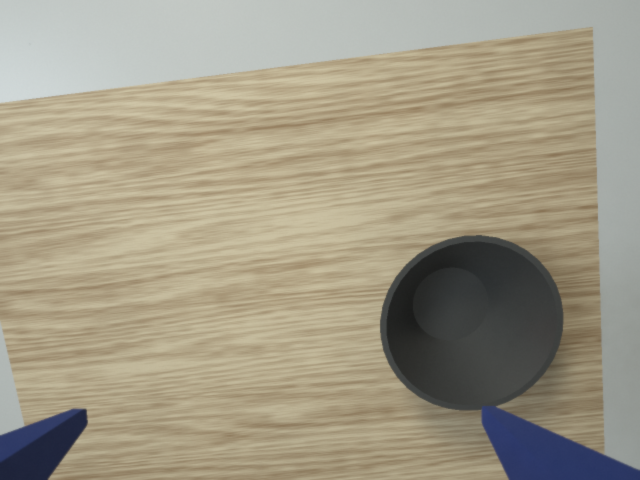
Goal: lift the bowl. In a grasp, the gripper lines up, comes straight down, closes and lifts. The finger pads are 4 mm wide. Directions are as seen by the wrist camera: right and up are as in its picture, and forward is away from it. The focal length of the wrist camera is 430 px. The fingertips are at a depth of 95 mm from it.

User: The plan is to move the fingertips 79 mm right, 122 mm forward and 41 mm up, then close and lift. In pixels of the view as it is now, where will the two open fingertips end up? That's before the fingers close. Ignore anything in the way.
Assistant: [373, 235] and [547, 233]

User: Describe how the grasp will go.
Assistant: The fingers miss it, and close on air.
